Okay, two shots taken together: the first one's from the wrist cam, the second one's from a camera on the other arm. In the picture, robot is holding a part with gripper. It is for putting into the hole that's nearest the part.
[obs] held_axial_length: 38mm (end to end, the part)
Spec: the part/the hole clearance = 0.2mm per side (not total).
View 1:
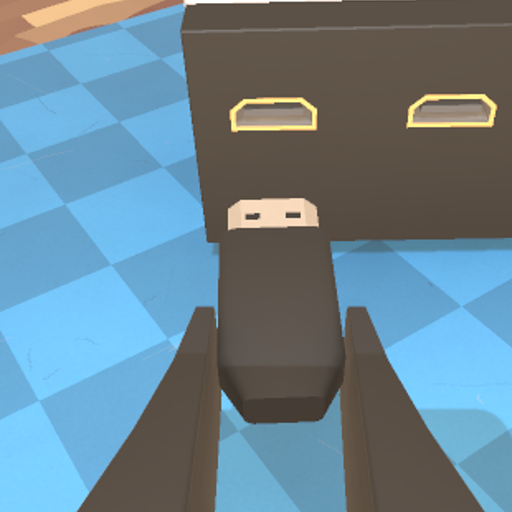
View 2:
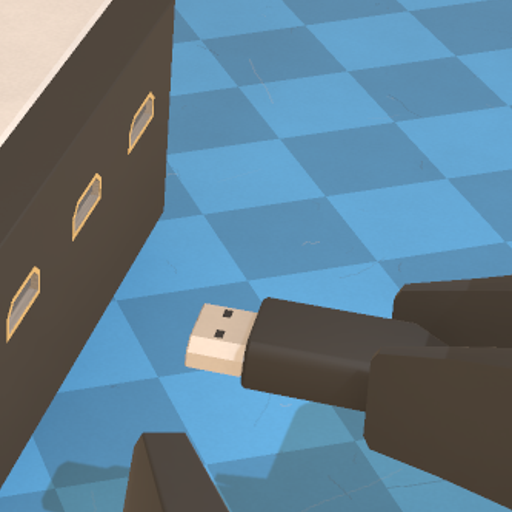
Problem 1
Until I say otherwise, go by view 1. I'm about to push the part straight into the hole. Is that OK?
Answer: No. Tilt the part's rear end 3 deg left, pivoting on its tip. Then slide it straight in.
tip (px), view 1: [272, 209]
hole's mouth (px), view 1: [273, 114]
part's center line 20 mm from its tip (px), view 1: [277, 301]
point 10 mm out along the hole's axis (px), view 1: [273, 144]
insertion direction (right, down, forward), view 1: [0.00, -0.72, 0.70]
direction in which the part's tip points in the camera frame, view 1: [-0.05, -0.74, 0.67]
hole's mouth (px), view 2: [23, 299]
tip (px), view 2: [195, 330]
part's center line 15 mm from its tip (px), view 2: [290, 348]
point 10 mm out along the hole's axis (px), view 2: [81, 310]
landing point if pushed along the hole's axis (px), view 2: [23, 299]
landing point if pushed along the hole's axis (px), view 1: [273, 114]
